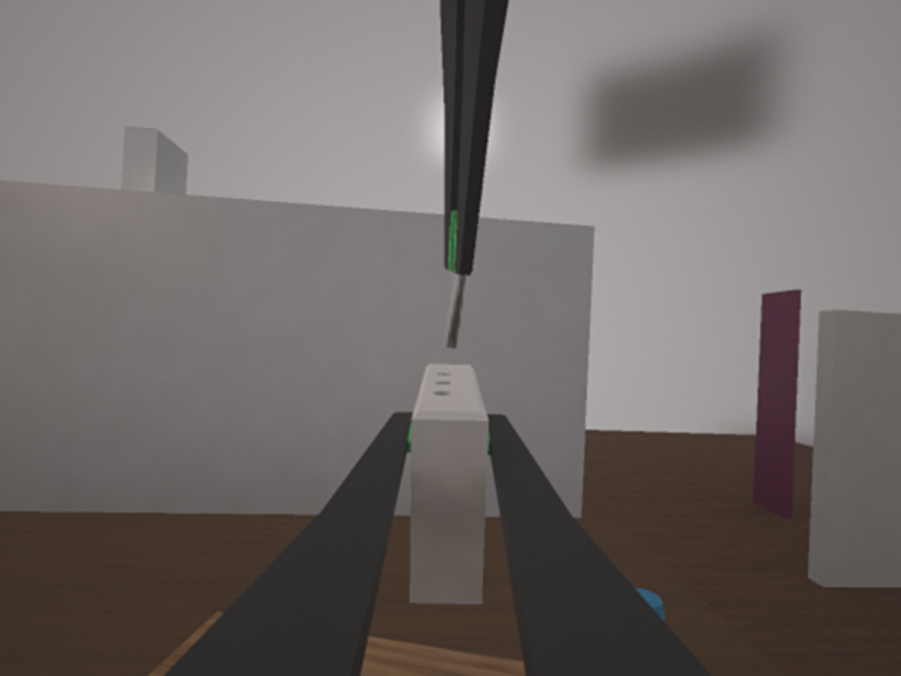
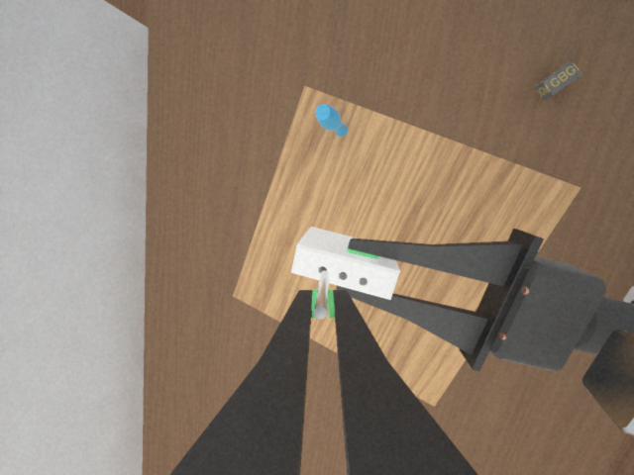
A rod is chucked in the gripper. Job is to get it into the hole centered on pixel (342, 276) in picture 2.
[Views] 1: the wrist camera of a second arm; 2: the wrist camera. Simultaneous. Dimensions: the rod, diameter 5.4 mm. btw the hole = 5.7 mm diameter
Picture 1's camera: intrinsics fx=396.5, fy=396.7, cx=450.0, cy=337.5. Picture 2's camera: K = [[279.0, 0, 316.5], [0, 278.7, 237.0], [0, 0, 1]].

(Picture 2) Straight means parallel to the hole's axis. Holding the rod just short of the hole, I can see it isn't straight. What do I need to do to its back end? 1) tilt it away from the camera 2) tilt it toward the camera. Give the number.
1
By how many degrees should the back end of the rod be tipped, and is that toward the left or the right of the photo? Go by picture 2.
3°, toward the left.
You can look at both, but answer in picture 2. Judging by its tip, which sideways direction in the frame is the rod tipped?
Left
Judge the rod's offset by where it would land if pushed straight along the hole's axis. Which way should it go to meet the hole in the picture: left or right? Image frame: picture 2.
Right
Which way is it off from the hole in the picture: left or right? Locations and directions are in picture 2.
Left
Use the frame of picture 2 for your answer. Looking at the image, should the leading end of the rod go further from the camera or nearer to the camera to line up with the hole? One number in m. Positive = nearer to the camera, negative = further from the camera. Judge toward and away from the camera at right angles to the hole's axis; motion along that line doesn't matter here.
-0.003
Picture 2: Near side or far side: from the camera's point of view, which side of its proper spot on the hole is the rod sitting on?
Near side
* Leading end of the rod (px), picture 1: (450, 346)
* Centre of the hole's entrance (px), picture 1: (443, 382)
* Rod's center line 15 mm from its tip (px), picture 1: (456, 307)
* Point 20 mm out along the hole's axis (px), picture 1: (444, 325)
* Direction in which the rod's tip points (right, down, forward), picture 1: [-0.16, 0.97, 0.19]
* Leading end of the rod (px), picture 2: (324, 275)
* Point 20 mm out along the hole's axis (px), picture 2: (340, 289)
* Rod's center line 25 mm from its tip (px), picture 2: (323, 287)
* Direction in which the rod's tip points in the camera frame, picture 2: [0.06, -0.13, 0.99]
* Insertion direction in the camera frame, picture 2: [0.14, -0.25, 0.96]
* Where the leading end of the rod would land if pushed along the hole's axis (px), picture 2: (326, 268)
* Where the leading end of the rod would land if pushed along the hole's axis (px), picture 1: (449, 375)
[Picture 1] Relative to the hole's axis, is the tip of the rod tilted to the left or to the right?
Left
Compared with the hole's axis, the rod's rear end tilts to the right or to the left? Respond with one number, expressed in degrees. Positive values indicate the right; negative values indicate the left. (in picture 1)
8
